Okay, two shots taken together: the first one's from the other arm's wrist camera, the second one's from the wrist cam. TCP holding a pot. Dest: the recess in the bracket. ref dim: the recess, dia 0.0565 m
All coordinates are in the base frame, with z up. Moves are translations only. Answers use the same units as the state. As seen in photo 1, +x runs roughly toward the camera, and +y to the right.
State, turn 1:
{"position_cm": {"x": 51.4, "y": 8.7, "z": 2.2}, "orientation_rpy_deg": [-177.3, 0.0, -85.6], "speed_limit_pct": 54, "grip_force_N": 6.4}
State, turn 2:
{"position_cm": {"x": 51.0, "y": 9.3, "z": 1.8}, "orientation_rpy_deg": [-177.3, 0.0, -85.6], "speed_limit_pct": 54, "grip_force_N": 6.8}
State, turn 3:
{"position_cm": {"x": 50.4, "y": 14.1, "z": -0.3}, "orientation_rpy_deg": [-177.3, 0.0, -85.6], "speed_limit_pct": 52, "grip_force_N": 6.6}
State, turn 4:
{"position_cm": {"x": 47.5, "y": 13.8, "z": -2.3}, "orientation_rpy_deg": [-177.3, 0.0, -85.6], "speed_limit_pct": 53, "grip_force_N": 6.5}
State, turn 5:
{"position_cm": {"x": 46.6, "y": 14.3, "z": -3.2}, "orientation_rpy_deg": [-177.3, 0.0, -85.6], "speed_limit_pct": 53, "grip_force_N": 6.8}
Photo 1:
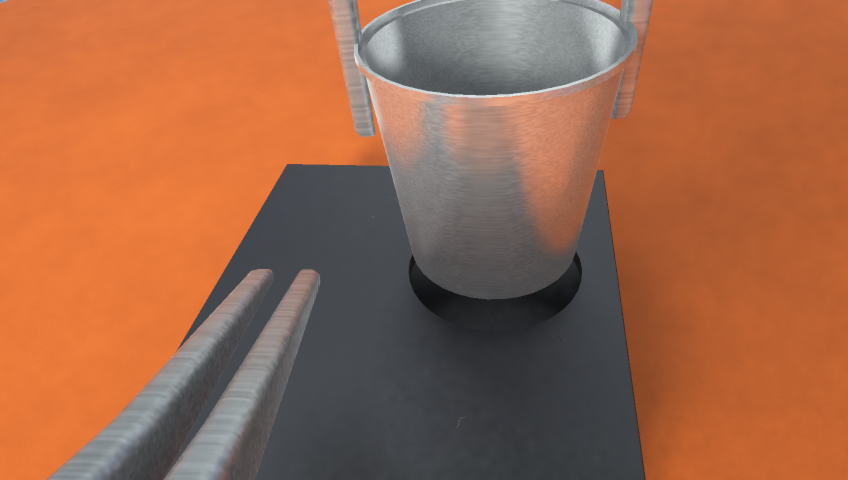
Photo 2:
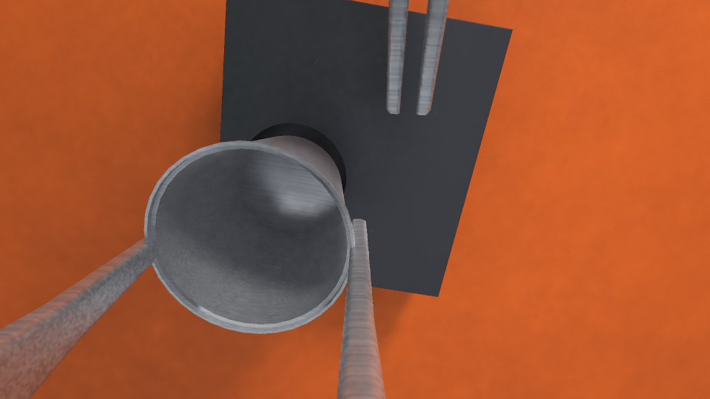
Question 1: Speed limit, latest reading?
53%

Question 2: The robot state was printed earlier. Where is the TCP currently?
{"x": 46.6, "y": 14.3, "z": -3.2}

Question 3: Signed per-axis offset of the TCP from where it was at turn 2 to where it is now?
{"x": -4.4, "y": 5.0, "z": -5.0}
